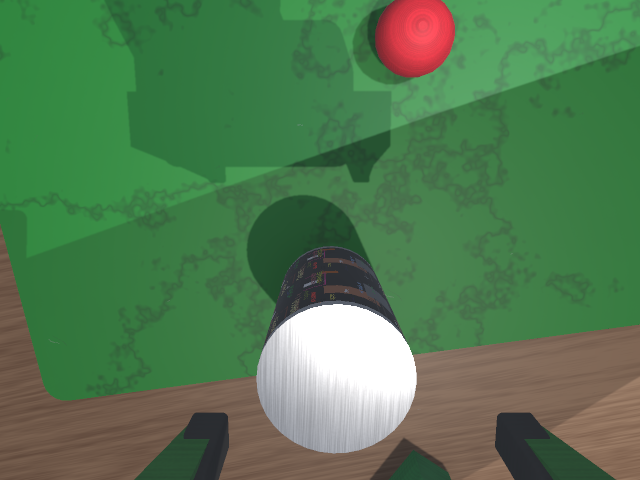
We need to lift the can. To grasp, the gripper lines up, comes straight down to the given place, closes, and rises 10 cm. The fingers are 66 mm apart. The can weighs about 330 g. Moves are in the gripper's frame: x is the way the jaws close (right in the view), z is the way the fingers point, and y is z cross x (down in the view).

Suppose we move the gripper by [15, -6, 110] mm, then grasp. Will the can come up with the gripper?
No.
